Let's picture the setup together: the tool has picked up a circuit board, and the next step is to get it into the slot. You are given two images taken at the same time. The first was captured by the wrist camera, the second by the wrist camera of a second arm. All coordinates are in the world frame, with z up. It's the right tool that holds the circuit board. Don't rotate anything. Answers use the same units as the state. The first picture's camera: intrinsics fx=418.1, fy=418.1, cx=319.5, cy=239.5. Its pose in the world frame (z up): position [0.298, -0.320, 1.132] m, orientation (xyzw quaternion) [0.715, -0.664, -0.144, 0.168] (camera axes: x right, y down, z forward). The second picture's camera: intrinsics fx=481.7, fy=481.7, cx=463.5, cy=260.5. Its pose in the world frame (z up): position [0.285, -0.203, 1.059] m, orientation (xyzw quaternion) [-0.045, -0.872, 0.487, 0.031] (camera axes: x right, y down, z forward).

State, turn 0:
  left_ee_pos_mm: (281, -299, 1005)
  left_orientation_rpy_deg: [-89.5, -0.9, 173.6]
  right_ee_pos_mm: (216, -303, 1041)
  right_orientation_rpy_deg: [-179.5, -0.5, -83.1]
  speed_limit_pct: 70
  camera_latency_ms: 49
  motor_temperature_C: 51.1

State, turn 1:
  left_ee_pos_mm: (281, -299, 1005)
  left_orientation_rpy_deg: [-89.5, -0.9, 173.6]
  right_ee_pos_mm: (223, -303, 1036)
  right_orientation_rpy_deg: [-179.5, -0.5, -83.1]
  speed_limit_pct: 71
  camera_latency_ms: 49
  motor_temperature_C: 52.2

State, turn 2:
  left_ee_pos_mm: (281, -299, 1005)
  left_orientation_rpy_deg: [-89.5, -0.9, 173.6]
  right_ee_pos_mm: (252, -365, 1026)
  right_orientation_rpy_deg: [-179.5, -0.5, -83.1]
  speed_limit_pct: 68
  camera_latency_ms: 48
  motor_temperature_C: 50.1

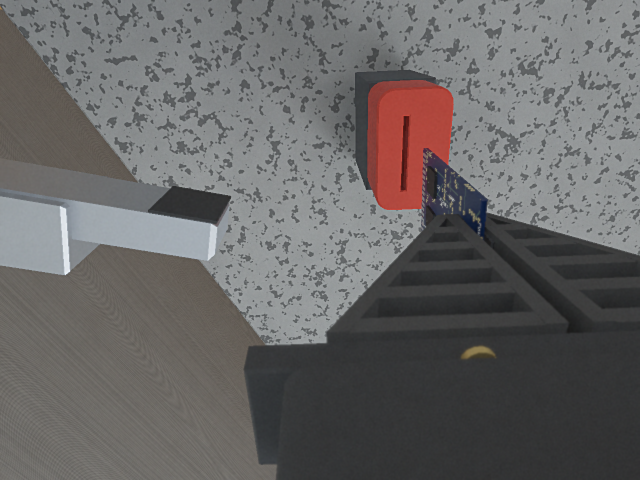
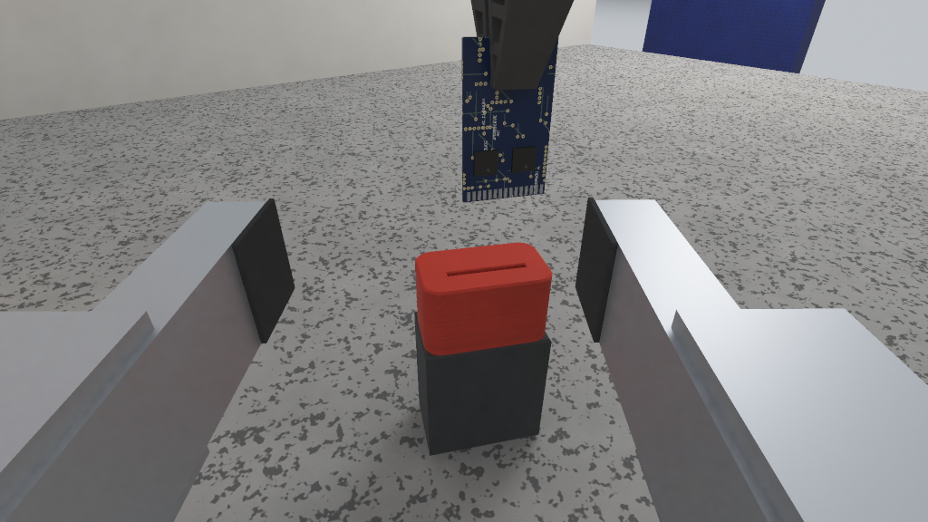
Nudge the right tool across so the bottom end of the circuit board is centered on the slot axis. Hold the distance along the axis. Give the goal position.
(258, -363, 1026)

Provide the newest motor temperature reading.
50.1 C
